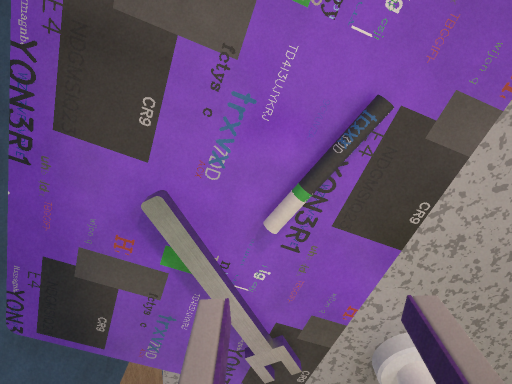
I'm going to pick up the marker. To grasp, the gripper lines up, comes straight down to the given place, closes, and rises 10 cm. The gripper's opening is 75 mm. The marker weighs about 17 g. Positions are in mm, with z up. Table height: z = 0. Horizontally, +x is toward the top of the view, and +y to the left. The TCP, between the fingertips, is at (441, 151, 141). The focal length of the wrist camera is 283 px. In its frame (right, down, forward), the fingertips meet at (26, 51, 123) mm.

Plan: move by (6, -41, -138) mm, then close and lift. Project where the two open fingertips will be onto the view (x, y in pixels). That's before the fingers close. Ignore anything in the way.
(291, 179) and (377, 177)

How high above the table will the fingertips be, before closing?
3 mm

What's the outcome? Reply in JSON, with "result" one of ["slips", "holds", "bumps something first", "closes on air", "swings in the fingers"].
{"result": "holds"}
